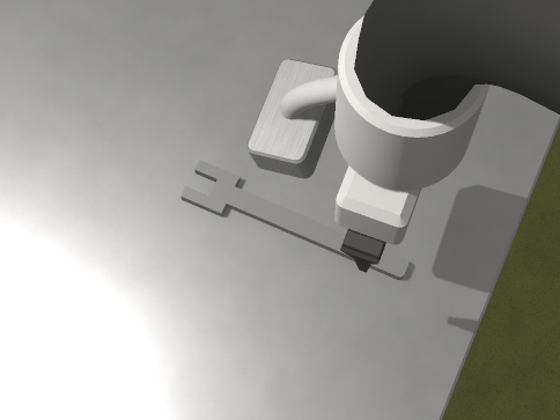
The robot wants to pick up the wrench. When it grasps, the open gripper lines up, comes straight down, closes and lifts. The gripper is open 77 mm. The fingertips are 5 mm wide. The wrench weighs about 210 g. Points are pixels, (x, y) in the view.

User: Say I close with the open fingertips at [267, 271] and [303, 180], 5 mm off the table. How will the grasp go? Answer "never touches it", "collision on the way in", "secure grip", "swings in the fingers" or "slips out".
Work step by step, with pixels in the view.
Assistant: Way in: clear.
The fingers overlap it by 4 mm from their tips.
Width at the pads: 15 mm
Once gripped, the pads press on it head-on.
Weight: about 210 g
Center of mass: [286, 220], 1 mm horizontally from the middle of where it's gripped
The pads can hold that.
Answer: secure grip
